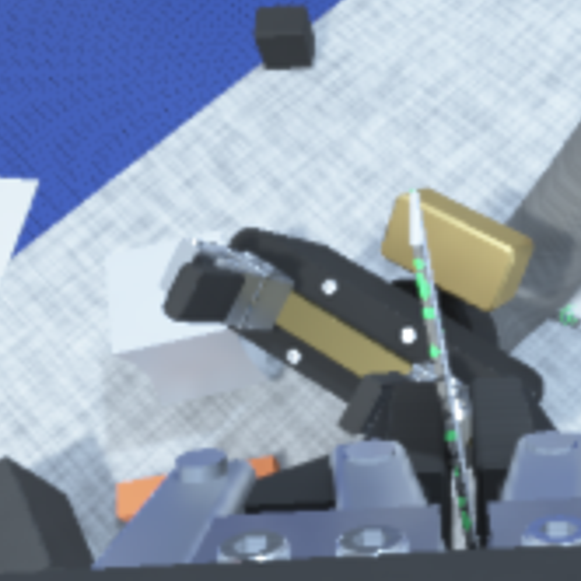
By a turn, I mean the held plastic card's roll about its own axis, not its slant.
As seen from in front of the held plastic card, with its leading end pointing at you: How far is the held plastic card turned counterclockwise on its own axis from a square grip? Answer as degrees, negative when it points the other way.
-7
